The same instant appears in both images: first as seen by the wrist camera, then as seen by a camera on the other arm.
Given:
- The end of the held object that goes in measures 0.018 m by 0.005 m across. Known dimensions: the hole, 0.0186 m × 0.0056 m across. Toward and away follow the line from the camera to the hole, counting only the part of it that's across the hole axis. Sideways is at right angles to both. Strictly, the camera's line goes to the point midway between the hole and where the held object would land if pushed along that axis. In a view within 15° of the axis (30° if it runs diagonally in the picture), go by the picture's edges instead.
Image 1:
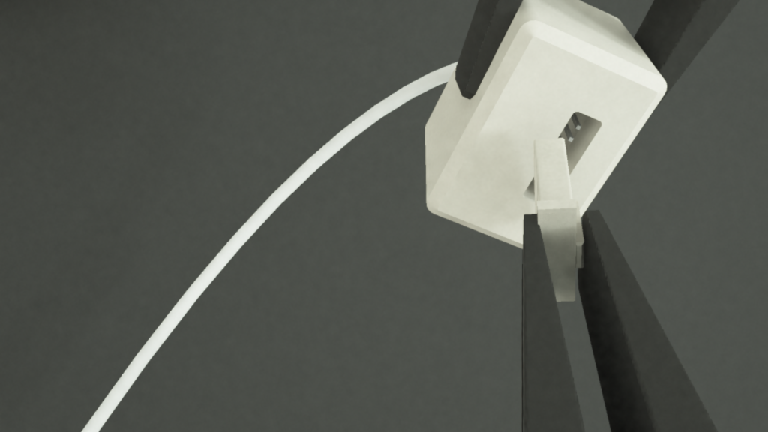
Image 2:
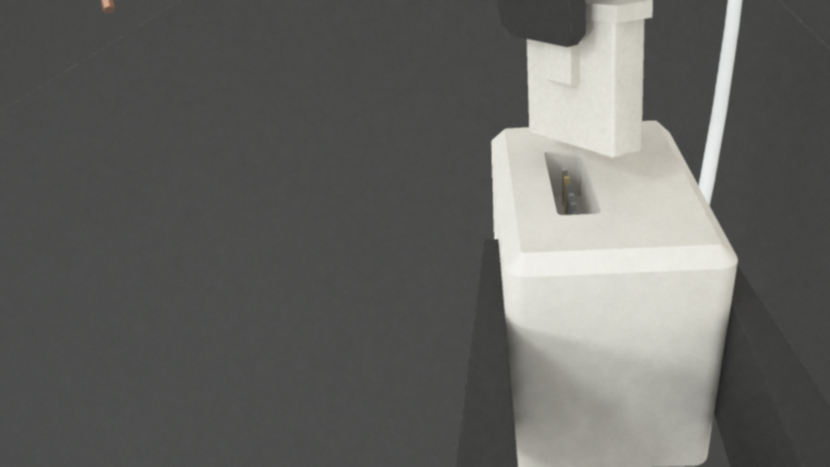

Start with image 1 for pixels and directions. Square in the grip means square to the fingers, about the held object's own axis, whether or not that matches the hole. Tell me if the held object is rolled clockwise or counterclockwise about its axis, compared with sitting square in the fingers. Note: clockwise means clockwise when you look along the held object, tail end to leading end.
Counterclockwise
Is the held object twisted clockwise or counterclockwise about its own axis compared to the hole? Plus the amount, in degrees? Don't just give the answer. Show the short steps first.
Across its leading end, its midline runs from (534, 181) to (564, 180)
Matched to the hole, that would run from (536, 175) to (561, 186)
So it's rolled about 31° counterclockwise
=> 31 degrees counterclockwise
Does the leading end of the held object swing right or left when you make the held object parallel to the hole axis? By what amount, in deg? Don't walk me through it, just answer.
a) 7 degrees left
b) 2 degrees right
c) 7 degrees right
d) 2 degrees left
a
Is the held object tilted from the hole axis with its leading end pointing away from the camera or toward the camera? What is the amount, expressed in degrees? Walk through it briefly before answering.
If it were straight, the held object would be seen about 30° from end-on
It's seen about 38° from end-on
Its tail end leans 38 - 30 = 8° away from the camera, so its leading end points toward the camera
=> 8 degrees toward
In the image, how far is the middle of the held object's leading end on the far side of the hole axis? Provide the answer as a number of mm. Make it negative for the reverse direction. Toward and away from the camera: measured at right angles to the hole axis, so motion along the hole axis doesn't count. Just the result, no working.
0.4
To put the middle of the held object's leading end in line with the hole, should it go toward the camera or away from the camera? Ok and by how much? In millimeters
0.4 mm toward
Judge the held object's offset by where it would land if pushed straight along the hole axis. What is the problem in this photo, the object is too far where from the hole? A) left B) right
A
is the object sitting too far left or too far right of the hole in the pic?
too far left
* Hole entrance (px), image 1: (561, 161)
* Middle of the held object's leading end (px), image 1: (549, 181)
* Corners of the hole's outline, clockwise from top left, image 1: (574, 110), (603, 122), (548, 208), (521, 197)
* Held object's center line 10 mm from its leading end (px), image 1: (553, 219)
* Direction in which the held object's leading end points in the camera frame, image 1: [0.10, -0.65, 0.75]
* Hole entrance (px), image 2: (570, 180)
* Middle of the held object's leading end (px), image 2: (582, 141)
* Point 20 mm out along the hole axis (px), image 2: (574, 37)
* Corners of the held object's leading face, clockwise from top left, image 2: (528, 133), (556, 126), (643, 151), (612, 159)
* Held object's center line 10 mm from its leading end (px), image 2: (581, 68)
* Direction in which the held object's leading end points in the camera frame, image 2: [0.08, 0.93, 0.36]
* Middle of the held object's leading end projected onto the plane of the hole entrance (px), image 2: (581, 171)
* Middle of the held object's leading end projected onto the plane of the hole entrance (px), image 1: (545, 168)
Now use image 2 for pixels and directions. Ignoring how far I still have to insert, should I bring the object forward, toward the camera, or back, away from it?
I should bring it forward.
